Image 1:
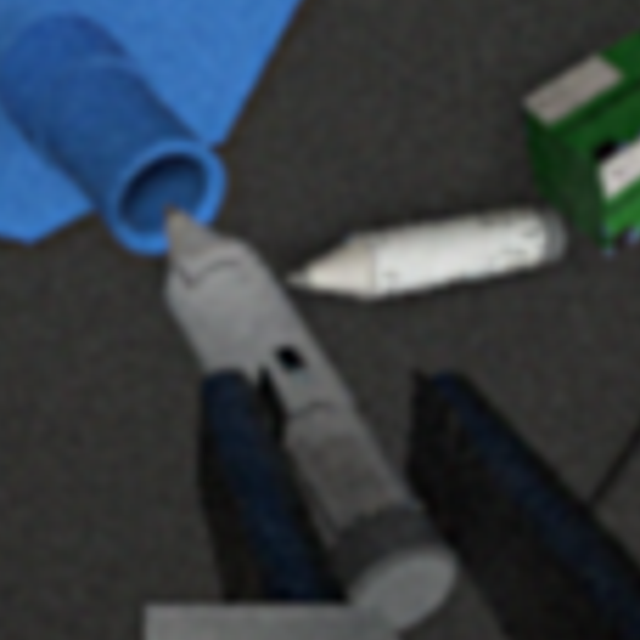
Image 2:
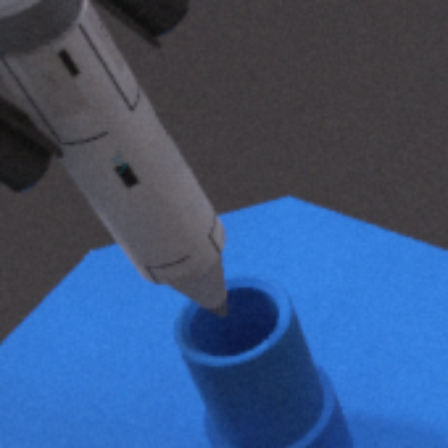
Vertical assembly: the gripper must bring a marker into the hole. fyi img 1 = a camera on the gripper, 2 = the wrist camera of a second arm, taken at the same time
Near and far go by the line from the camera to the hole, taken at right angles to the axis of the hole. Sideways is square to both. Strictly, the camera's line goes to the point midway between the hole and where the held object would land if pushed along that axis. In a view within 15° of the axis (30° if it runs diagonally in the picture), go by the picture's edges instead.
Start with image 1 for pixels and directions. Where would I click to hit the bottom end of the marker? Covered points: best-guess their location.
[167, 208]
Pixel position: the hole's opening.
[168, 199]
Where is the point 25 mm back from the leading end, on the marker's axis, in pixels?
[224, 298]
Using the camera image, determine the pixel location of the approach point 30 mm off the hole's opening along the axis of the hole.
[258, 302]
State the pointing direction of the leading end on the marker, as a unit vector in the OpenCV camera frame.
[-0.30, -0.67, 0.67]
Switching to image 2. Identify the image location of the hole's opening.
[232, 317]
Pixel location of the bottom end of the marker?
[223, 313]
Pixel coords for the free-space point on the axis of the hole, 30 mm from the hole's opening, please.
[187, 206]
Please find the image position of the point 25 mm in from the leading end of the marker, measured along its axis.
[171, 233]
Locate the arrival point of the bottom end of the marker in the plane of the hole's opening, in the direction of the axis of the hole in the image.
[226, 321]
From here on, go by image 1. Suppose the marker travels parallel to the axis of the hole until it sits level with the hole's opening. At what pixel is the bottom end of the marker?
[161, 201]
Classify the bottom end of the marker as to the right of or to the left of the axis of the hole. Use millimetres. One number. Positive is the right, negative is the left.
-1.1
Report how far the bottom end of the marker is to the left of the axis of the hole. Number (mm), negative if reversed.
1.1
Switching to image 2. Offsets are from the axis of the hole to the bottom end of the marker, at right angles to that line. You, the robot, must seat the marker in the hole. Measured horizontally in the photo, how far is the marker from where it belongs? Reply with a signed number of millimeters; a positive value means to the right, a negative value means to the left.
-1.2 mm
